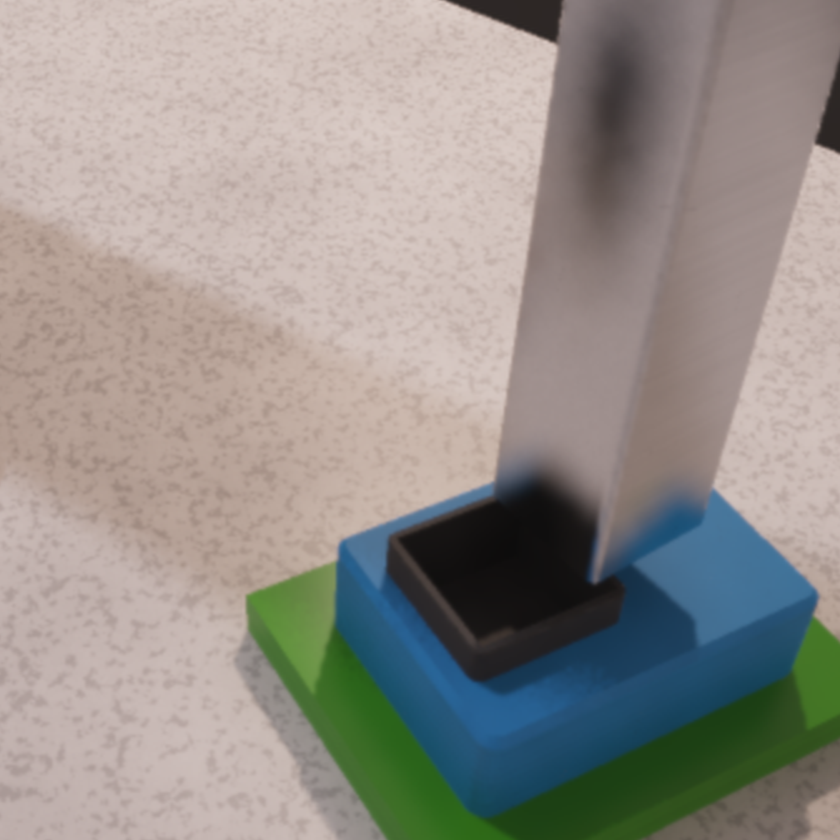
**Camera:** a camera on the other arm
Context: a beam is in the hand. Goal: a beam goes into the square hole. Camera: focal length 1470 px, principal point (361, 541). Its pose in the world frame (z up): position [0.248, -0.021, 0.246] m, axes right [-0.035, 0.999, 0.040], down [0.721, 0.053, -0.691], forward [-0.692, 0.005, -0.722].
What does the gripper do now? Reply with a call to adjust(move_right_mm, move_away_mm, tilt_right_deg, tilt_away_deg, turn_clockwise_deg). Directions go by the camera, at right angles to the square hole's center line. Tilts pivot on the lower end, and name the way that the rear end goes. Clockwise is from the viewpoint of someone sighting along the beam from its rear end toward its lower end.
adjust(-14.9, -14.3, 0, 0, 6)
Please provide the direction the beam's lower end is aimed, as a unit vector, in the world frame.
[0.00, 0.00, -1.00]
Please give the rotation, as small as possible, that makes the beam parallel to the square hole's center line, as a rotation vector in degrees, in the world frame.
[0, 0, 0]
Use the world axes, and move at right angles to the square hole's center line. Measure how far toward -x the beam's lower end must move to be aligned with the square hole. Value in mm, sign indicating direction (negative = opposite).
-11.2
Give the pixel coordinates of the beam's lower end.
(596, 505)
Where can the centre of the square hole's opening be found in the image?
(505, 563)
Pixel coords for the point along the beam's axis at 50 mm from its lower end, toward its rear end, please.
(643, 294)
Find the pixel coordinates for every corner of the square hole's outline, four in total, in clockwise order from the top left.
(396, 538), (527, 487), (618, 588), (481, 646)
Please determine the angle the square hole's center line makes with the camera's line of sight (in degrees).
44 degrees
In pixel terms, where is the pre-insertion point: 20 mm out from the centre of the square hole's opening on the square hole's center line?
(518, 487)
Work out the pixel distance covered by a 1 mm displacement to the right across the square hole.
5.3
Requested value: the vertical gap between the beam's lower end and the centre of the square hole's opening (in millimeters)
5.5 mm
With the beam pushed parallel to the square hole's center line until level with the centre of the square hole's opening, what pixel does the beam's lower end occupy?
(592, 525)
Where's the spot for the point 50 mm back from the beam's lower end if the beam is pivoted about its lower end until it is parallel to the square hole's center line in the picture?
(643, 294)
